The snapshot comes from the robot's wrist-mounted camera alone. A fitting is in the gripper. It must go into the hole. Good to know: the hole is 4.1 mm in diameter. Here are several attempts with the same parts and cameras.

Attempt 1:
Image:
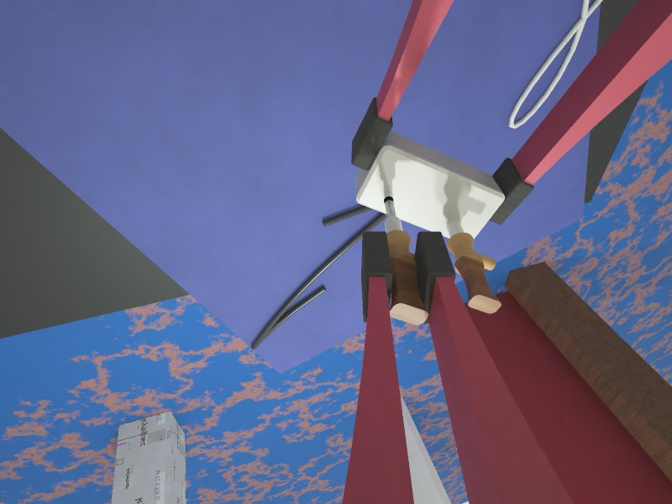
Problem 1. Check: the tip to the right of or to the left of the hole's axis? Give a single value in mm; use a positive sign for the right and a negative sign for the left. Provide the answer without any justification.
0

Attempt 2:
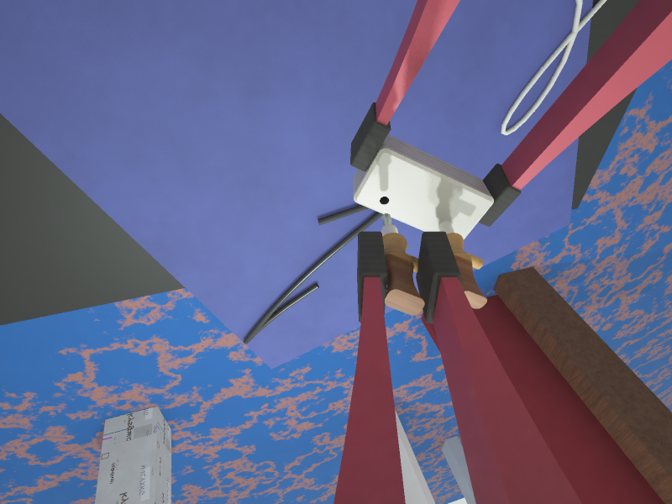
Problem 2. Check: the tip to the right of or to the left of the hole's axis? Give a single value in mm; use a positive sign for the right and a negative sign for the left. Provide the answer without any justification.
0

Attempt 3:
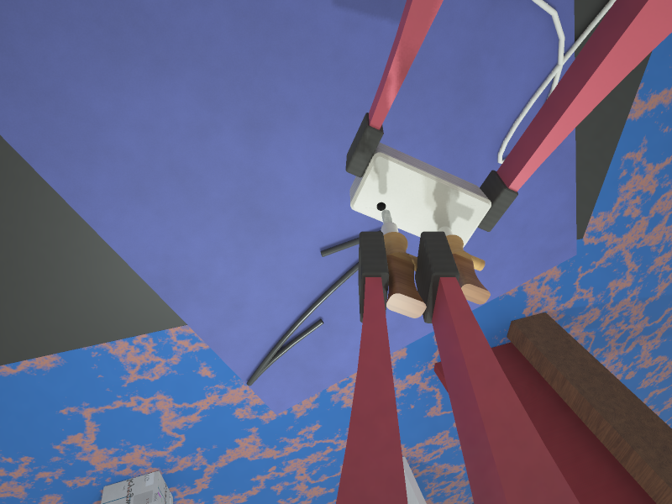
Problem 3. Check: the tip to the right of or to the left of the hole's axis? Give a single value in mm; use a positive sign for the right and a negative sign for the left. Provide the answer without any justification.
1

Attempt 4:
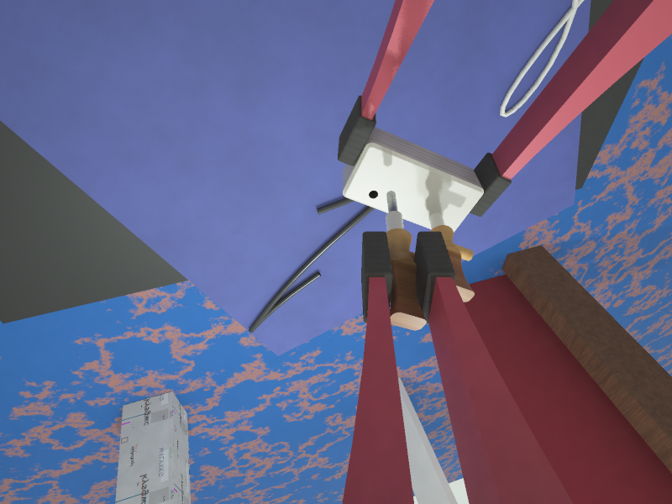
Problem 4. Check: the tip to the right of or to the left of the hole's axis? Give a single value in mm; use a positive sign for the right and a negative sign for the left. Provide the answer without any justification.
7

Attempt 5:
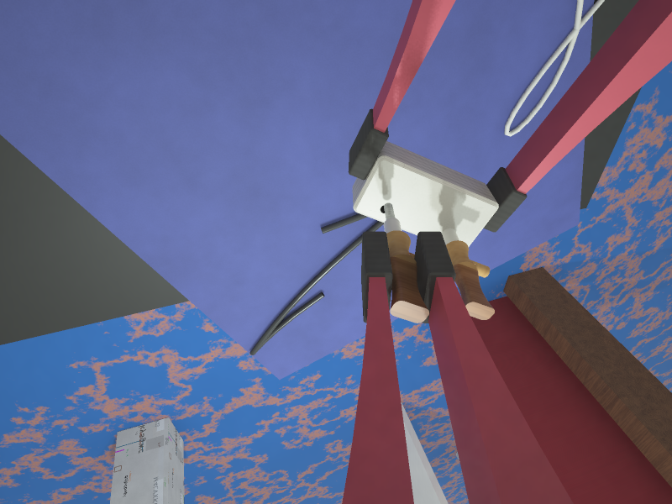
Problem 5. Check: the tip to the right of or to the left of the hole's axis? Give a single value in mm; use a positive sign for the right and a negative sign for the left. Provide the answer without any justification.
1

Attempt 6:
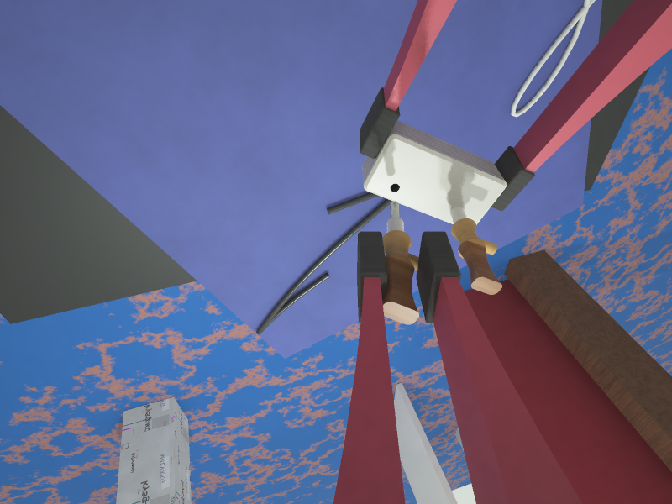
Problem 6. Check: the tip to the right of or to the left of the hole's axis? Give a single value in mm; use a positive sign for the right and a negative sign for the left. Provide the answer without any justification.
-2

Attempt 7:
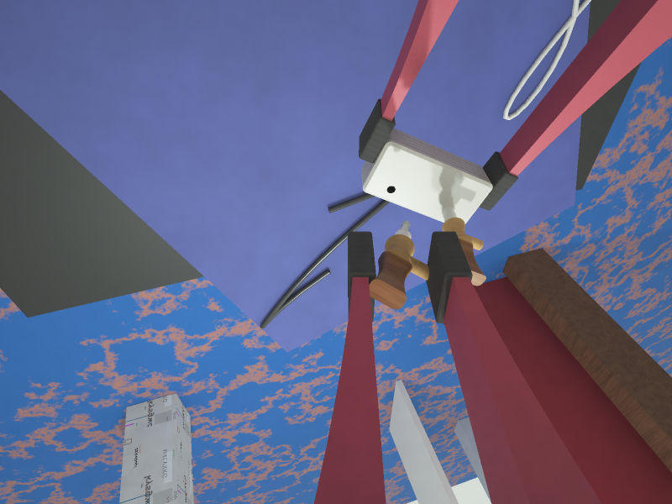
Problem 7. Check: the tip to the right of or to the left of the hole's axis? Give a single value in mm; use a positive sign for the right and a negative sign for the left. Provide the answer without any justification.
4

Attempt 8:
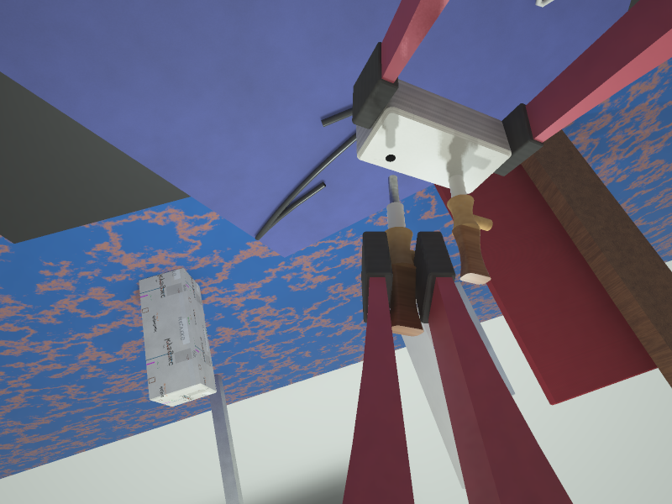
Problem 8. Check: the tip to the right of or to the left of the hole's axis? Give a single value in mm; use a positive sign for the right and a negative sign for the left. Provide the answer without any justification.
0
